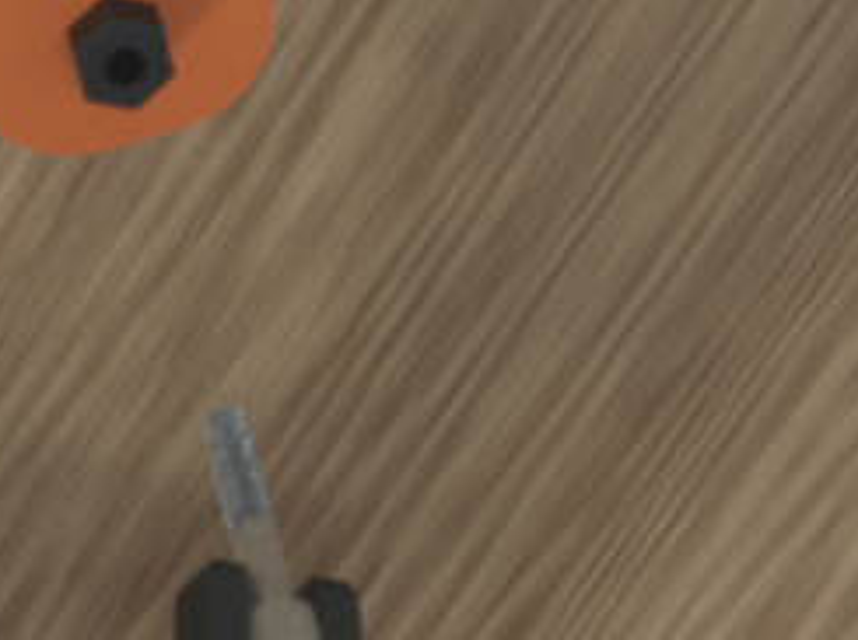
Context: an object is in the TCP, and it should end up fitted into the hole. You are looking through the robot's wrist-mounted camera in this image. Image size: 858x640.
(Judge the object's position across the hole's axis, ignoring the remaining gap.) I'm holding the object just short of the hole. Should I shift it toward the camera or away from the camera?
I should shift it toward the camera.
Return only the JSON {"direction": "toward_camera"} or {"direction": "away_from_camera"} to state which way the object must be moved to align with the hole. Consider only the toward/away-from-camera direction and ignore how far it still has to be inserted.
{"direction": "toward_camera"}
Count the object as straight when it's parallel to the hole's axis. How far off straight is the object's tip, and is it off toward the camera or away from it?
9°, toward the camera
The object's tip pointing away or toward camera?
toward
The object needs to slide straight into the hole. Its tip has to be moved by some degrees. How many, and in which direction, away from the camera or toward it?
9 degrees, away from the camera.
